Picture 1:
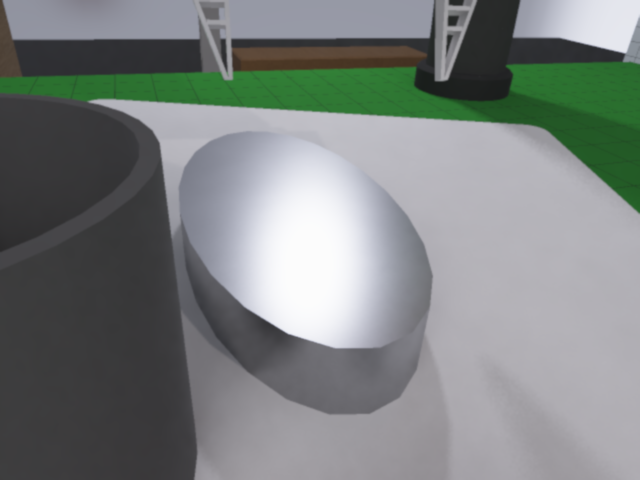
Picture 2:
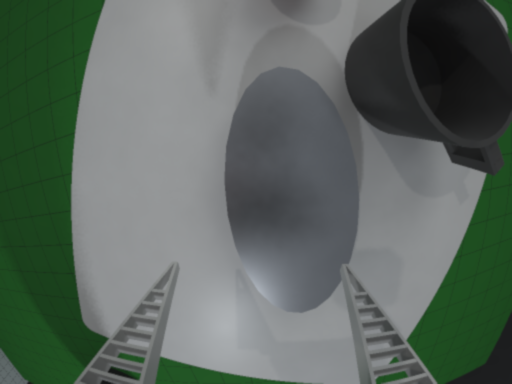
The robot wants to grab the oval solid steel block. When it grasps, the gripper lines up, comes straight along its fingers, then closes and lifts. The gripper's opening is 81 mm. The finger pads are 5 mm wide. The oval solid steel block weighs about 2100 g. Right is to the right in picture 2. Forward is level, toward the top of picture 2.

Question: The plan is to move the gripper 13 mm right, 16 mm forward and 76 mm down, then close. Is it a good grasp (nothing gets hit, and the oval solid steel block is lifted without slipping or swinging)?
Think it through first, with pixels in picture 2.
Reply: Open fingertips: (223, 194) and (331, 195)
Their height above the table: -8 mm
Way in: a finger hits the oval solid steel block at (344, 231).
Answer: No

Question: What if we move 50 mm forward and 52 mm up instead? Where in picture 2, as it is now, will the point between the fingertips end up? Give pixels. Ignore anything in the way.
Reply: (259, 203)

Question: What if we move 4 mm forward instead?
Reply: (259, 261)
